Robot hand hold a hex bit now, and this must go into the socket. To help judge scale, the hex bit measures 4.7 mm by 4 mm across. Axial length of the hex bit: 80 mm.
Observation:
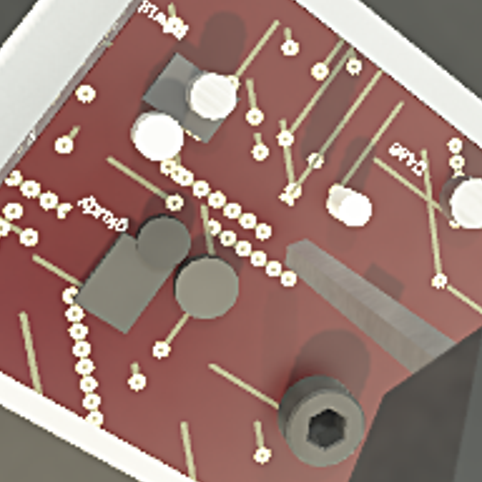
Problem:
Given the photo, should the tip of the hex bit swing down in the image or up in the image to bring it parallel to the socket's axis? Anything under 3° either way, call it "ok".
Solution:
ok
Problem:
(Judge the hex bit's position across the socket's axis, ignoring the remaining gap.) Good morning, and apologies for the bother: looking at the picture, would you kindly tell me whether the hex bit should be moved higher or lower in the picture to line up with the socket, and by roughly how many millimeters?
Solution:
Lower, by 24.0 mm
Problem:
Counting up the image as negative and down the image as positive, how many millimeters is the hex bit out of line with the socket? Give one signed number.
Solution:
-24.0 mm
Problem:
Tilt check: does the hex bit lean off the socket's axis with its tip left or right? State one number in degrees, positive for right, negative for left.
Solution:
0
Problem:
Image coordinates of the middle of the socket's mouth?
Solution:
(327, 428)
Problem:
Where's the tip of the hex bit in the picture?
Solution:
(302, 256)
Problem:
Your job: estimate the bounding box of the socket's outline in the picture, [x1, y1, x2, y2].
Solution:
[308, 409, 345, 448]
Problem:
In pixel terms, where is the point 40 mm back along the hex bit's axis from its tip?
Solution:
(402, 334)
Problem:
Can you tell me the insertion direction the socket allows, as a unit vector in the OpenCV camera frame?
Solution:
[-0.39, -0.13, 0.91]
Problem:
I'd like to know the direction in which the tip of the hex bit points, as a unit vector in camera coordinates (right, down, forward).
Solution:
[-0.39, -0.11, 0.91]
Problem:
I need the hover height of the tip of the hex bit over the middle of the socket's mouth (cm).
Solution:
0.44 cm
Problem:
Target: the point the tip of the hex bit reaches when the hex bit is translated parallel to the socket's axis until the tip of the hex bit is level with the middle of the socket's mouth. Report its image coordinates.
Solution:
(294, 250)
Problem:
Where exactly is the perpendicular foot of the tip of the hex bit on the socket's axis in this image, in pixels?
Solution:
(335, 440)
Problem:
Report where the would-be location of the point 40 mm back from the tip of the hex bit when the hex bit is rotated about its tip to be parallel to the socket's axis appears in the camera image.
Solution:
(399, 341)
